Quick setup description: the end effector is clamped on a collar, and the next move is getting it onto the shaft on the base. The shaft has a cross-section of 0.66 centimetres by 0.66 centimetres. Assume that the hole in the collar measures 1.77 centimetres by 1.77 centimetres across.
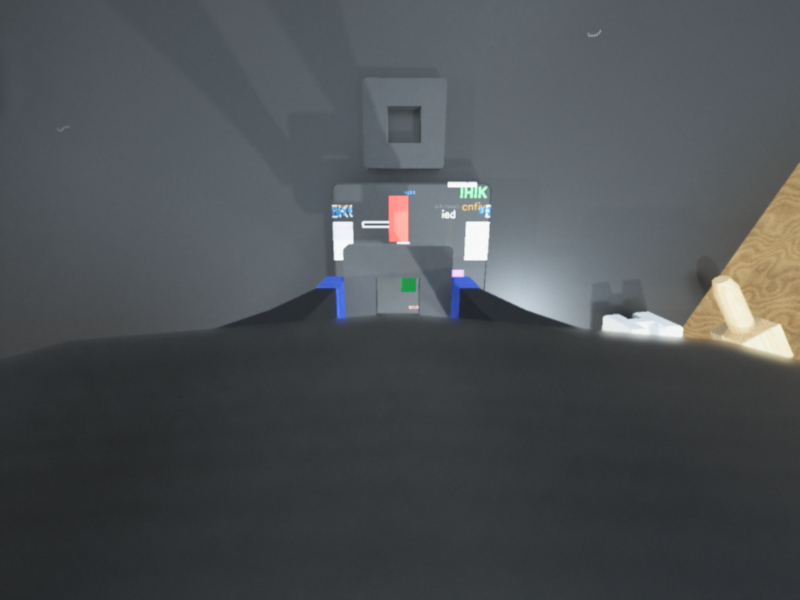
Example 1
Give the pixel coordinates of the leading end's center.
(397, 294)

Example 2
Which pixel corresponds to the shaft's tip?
(408, 284)

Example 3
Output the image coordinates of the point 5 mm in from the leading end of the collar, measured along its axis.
(397, 297)

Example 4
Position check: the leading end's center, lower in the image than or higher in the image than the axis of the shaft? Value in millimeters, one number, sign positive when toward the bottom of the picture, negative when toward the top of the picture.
2.5

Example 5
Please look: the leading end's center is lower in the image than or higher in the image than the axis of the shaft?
Lower

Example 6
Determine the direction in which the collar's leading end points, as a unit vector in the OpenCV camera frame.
[0.00, -0.27, 0.96]

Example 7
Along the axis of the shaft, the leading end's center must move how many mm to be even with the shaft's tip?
Hard to tell when looking along the axis: about 1 to 18 mm. A side view would settle it.

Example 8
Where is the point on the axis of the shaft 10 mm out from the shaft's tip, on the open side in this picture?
(409, 290)

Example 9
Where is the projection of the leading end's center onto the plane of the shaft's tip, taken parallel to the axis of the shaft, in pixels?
(397, 290)

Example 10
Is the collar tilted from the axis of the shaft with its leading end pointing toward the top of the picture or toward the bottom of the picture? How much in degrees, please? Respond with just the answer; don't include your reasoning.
0°
